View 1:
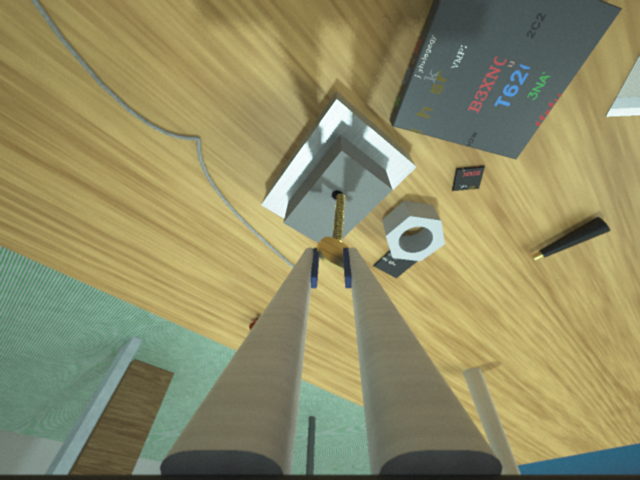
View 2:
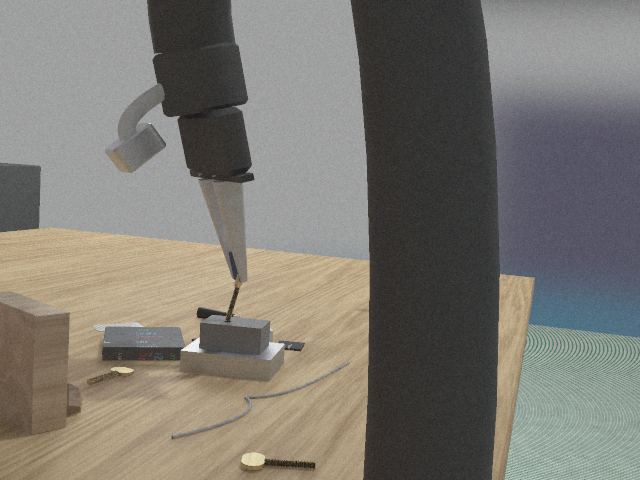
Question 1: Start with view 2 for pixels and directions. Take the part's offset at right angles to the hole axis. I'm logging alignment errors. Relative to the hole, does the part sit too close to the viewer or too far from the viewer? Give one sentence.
It sits too far from the viewer.

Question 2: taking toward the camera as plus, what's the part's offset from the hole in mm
-2.1 mm

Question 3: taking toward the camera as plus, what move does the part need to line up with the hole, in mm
+2.1 mm

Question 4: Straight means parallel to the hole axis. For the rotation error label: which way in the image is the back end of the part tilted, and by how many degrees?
Right, 13°
